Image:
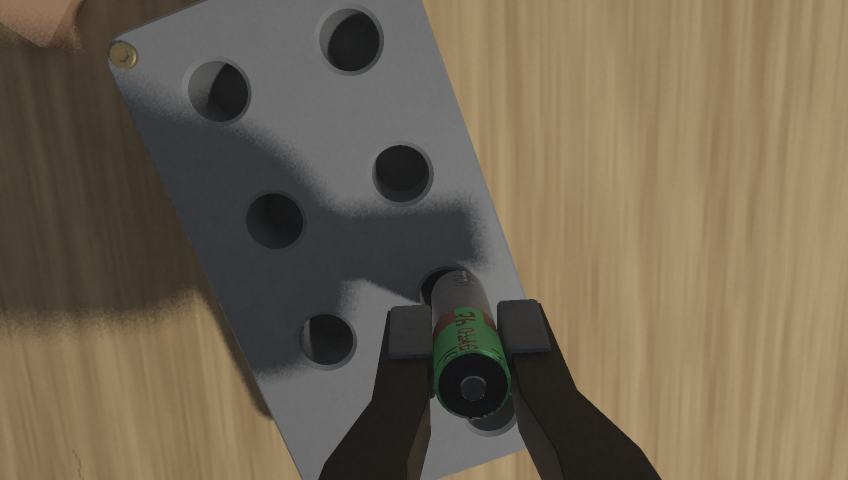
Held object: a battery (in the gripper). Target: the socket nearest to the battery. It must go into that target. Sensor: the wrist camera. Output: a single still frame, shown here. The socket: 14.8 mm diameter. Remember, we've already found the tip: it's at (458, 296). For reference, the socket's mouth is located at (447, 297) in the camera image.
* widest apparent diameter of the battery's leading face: 54 px
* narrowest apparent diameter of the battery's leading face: 51 px
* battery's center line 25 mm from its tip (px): (464, 332)
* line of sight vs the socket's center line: 18°
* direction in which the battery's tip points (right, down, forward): [0.01, -0.24, 0.97]
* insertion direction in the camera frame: [-0.02, -0.21, 0.98]
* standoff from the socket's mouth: 2.4 mm
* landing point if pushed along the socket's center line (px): (457, 293)
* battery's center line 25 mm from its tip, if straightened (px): (468, 330)
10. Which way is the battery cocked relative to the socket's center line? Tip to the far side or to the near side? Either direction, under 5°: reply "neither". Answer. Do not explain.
neither
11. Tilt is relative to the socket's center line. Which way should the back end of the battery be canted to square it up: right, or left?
It should be canted right.
